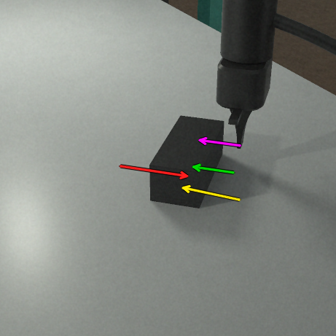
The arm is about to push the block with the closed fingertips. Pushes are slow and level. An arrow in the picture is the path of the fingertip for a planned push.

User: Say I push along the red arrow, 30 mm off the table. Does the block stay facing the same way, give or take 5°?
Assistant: No.
